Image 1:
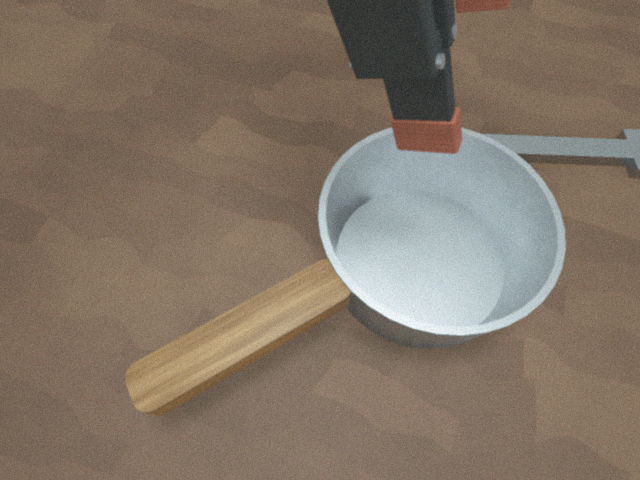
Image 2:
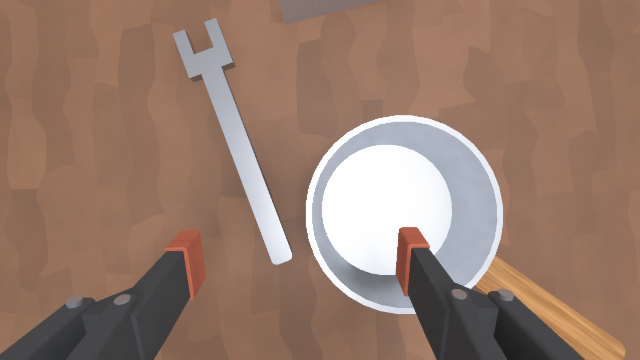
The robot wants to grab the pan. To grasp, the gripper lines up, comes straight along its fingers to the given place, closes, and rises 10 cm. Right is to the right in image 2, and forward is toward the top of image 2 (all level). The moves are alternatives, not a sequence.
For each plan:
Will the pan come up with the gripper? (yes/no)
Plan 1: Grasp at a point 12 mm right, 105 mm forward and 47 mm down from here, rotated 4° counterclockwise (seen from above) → no
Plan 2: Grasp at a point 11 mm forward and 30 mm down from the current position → no
